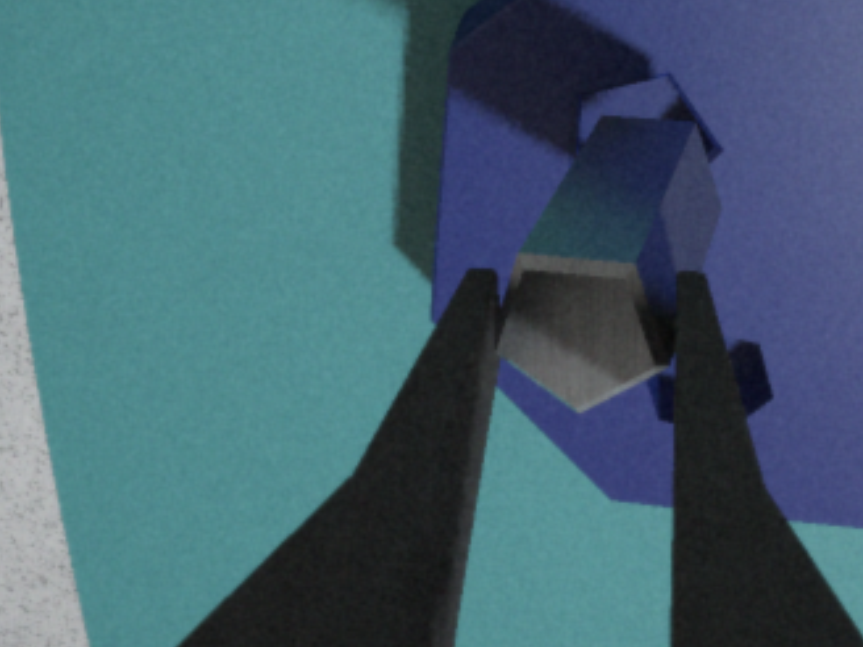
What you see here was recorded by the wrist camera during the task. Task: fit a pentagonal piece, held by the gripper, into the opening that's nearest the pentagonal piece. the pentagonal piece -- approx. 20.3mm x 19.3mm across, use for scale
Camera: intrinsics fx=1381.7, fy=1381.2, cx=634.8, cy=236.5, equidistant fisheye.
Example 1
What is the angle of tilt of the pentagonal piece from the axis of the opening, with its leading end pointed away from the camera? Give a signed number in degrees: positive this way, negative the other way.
4
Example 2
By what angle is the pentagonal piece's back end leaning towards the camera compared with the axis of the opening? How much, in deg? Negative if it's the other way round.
4
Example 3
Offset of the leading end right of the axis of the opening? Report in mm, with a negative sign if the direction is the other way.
1.8
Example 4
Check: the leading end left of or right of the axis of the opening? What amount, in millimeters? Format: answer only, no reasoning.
Right, 1.8 mm
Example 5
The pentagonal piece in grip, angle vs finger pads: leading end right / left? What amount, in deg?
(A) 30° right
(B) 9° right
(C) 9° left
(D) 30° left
B
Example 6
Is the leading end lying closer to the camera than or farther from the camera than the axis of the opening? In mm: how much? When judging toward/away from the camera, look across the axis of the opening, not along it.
Closer, 0.5 mm
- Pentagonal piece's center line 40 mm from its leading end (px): [582, 318]
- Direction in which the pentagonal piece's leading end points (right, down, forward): [0.19, -0.43, 0.88]
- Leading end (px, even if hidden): [649, 175]
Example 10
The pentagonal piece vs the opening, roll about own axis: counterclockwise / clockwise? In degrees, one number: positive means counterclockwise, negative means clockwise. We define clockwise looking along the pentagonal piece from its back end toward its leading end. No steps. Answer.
-15
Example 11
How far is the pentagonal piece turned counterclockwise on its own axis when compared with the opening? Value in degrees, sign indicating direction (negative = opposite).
-15
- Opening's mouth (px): [638, 144]
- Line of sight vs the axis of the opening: 27°
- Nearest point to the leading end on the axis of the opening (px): [635, 177]
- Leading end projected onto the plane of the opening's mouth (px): [651, 141]
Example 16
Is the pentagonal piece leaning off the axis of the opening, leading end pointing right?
Yes
